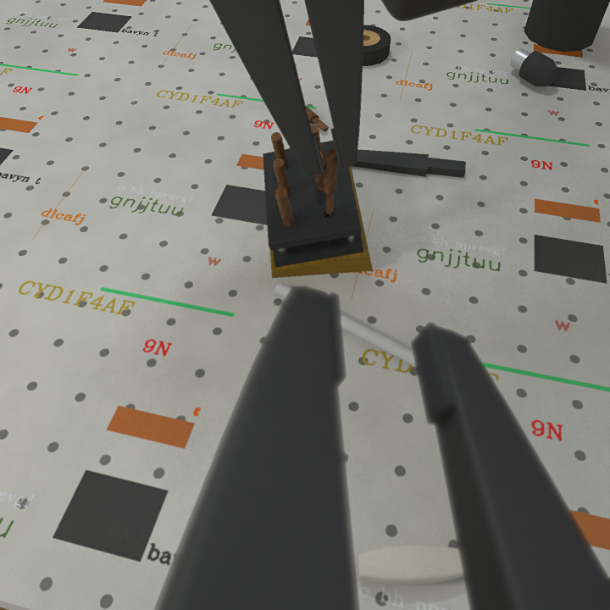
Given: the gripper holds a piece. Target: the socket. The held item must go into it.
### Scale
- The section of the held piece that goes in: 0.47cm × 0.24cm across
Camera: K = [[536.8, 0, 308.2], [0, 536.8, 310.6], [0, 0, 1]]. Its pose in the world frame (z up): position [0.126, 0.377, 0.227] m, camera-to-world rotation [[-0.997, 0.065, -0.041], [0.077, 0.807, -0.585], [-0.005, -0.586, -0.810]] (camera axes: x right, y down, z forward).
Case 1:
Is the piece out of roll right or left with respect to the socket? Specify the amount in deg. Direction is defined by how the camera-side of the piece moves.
Unclear from this view: probably between 30 degrees left and 7 degrees right. I'd look again from closer, or from another side.

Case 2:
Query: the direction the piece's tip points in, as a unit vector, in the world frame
[-0.01, 0.10, -1.00]

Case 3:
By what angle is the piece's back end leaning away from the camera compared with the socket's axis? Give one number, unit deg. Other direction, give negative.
5
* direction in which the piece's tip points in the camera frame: [0.02, 0.66, 0.75]

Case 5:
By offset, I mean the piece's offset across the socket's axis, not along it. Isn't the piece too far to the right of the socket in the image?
Yes

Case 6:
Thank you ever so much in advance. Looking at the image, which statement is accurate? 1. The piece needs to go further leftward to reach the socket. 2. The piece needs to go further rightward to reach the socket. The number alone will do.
1
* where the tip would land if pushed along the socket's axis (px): (330, 213)
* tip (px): (330, 211)
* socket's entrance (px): (326, 214)

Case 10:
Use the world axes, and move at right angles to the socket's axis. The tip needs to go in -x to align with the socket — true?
no
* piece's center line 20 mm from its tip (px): (330, 179)
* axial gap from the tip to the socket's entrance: 1 mm

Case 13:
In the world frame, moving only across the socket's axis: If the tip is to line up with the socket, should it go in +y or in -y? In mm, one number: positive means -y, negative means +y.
0
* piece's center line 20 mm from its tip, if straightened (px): (324, 182)
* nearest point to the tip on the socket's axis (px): (326, 212)
